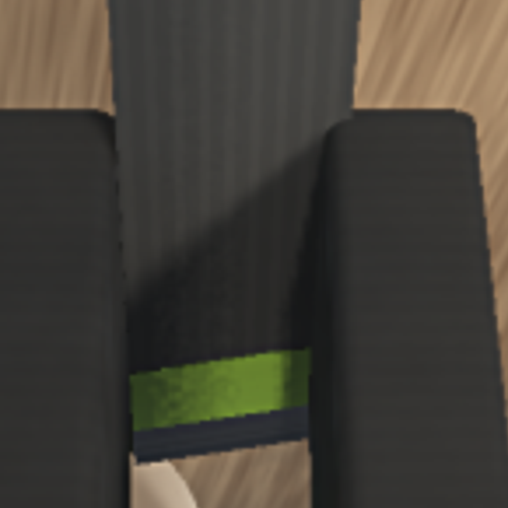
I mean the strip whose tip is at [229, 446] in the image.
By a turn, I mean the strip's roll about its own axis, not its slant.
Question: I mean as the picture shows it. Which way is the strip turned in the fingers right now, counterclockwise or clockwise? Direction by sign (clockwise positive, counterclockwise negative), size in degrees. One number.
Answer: -10
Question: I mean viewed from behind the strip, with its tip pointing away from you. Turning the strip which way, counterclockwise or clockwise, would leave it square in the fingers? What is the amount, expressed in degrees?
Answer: clockwise, 10°
